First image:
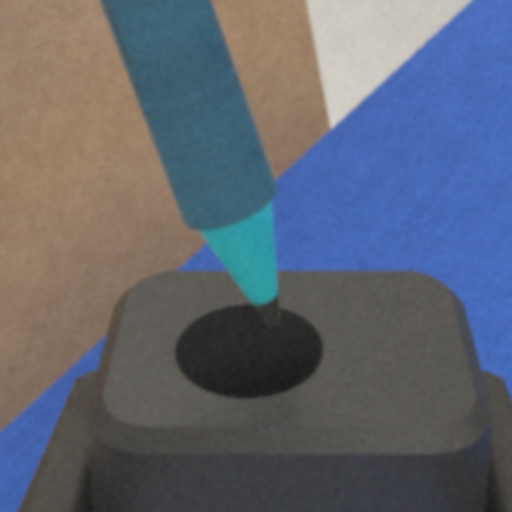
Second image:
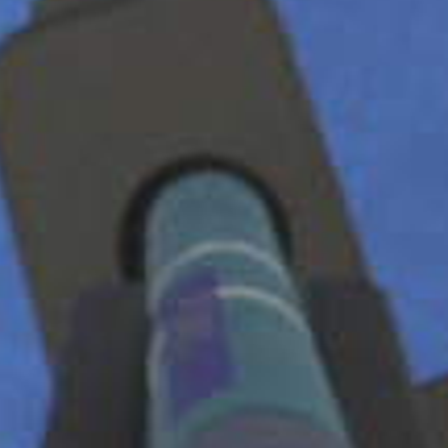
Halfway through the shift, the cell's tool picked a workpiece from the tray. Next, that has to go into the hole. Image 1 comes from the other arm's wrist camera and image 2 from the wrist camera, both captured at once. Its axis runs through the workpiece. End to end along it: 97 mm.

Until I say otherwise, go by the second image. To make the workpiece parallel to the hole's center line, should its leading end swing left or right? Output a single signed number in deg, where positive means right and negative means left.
3
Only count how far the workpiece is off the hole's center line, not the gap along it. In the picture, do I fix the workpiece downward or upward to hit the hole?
Fix it downward in the picture.
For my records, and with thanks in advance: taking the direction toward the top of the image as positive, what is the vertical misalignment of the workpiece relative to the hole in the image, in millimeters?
+3.0 mm
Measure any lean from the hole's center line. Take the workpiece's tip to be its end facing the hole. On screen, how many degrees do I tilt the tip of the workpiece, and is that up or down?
18°, down
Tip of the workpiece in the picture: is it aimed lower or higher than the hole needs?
higher
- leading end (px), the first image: (274, 325)
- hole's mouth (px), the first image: (249, 348)
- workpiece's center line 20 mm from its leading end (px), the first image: (215, 163)
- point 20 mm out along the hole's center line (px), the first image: (247, 186)
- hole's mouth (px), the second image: (204, 244)
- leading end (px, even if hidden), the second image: (202, 205)
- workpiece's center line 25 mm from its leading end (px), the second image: (212, 260)
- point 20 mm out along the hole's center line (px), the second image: (200, 212)
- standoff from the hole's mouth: 0.35 cm
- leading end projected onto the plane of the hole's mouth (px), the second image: (202, 211)
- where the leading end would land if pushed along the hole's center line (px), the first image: (275, 352)
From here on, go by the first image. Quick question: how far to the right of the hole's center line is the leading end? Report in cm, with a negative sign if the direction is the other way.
0.28
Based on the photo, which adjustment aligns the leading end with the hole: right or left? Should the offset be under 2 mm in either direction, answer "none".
left
